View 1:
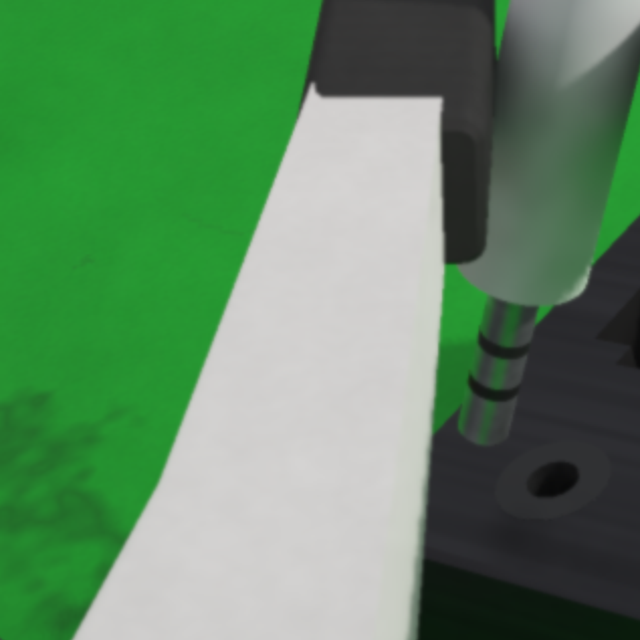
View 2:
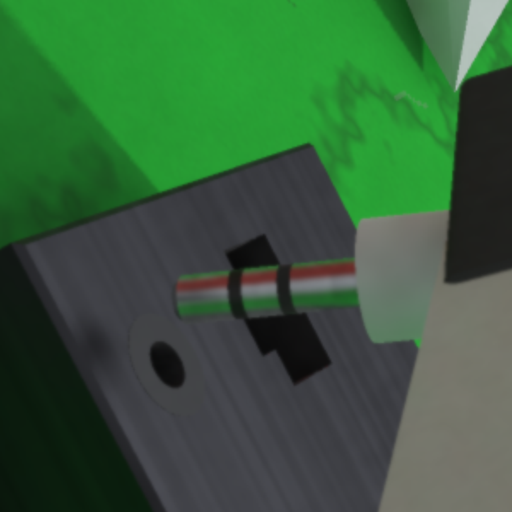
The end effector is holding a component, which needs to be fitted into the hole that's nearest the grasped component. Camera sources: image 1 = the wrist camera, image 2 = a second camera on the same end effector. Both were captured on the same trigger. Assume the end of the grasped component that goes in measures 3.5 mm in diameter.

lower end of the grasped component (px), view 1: x=481, y=434
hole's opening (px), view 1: x=553, y=480
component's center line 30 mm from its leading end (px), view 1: x=570, y=54
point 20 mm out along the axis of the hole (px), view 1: x=480, y=238
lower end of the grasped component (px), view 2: x=177, y=300
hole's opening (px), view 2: x=167, y=364
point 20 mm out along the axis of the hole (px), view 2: x=386, y=252
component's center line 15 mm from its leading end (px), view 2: x=383, y=279
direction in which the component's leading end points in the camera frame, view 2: [-0.99, 0.10, 0.09]
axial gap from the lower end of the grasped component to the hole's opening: 0.0043 m
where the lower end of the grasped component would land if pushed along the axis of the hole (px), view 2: x=132, y=324
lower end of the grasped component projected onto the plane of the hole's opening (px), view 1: x=497, y=483
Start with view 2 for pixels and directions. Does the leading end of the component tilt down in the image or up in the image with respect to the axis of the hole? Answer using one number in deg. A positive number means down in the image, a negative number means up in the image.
-21
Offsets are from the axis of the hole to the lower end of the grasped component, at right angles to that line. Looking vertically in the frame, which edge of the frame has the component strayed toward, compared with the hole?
The top edge
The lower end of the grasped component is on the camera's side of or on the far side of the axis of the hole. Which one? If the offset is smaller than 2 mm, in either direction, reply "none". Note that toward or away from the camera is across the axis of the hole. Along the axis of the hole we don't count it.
none
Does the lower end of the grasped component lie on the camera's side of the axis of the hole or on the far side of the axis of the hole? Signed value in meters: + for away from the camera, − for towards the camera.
-0.0015
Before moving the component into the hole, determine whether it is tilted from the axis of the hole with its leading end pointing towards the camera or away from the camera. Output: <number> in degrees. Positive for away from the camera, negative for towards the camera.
-14
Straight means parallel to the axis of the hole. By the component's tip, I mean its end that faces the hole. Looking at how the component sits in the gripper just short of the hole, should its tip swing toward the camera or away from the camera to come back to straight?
Its tip should swing 14° away from the camera.
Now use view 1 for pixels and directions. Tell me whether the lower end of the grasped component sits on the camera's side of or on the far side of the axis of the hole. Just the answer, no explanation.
far side
